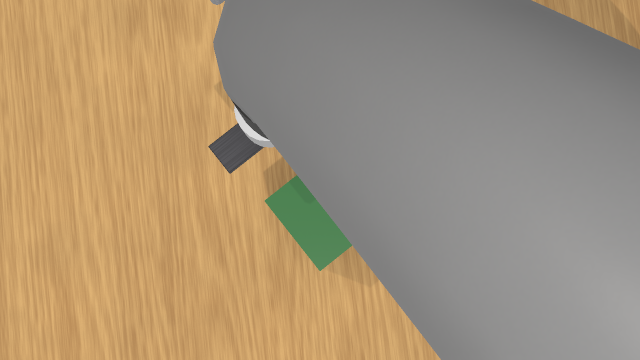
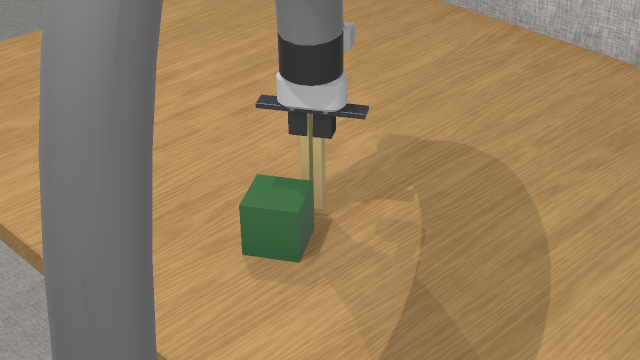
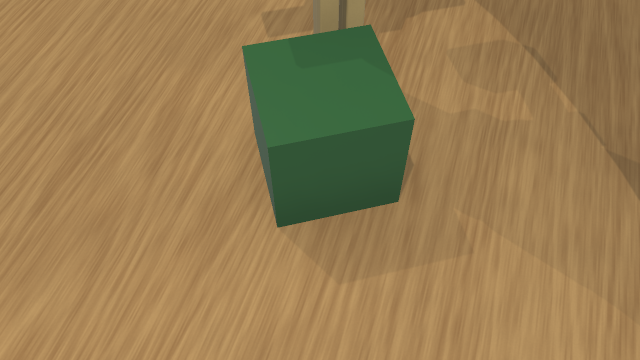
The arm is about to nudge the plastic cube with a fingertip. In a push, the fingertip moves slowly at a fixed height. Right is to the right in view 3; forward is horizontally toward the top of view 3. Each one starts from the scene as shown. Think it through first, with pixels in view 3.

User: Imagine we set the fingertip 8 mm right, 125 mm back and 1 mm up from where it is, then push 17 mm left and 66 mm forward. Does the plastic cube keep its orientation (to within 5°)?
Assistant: Center of mass: (323, 127)
Path: (362, 269) to (322, 147)
The line of the push goes through the center of mass.
That leaves almost no lever to turn it.
Answer: Yes

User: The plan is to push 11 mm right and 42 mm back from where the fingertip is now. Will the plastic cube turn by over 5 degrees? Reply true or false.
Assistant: Center of mass: (323, 127)
Path: (336, 65) to (358, 122)
Looking along the push, its line passes 22 mm left of the center of mass.
Pushing on the left turns it clockwise.
Answer: true

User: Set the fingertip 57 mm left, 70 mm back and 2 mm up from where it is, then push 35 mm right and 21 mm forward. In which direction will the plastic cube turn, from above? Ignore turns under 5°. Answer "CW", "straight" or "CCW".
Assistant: Center of mass: (323, 127)
Path: (218, 166) to (294, 132)
Looking along the push, its line passes 17 mm left of the center of mass.
Pushing on the left turns it clockwise.
Answer: CW

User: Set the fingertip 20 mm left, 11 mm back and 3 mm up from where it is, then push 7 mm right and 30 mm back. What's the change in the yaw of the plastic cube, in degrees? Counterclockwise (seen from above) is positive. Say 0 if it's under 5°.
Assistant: Center of mass: (323, 127)
Path: (299, 75) to (312, 116)
The line of the push goes through the center of mass.
That leaves almost no lever to turn it.
Answer: 0
